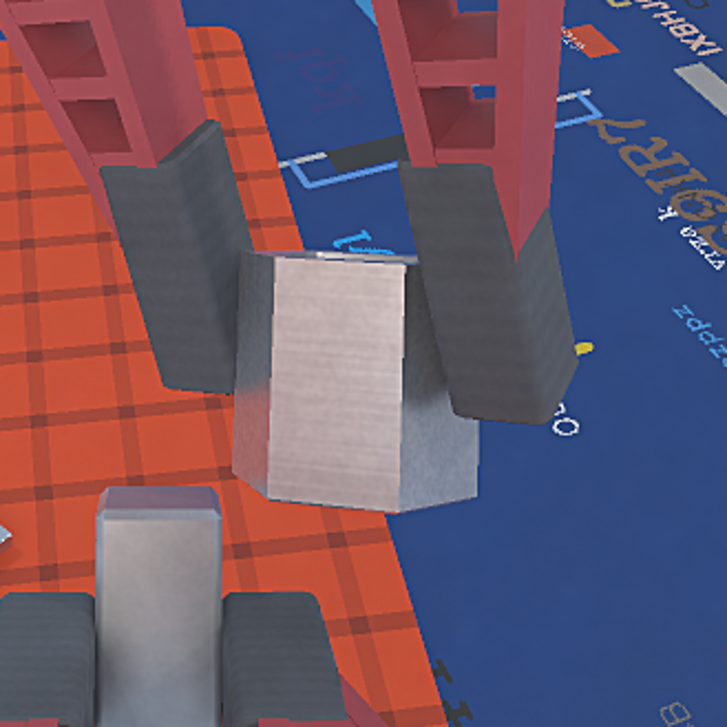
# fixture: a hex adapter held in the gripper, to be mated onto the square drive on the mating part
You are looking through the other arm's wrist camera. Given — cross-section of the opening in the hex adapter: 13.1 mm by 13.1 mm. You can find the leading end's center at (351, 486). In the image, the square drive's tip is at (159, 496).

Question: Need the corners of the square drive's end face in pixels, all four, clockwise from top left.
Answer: (108, 485), (209, 485), (213, 508), (104, 508)
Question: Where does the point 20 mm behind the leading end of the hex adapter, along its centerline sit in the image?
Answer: (356, 295)
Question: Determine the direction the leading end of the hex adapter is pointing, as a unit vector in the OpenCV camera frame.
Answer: [-0.04, 0.99, -0.10]
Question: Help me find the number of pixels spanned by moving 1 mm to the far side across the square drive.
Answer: 2.2
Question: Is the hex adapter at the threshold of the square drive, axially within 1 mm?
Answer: yes
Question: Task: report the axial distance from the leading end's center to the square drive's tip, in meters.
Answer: 0.0006 m
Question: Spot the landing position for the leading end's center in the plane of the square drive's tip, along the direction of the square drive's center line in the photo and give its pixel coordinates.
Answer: (351, 492)
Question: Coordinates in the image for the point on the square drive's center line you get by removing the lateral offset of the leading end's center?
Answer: (159, 490)
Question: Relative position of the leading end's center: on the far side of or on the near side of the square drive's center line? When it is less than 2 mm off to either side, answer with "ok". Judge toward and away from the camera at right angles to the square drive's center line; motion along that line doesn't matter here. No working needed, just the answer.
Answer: far side
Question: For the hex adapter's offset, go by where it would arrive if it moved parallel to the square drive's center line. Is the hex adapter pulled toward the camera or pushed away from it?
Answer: pushed
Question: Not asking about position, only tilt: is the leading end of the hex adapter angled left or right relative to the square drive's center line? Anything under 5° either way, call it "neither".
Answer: neither
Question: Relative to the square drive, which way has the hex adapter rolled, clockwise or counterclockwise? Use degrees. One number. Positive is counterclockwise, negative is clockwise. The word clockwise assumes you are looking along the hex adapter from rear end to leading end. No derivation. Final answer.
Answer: -17
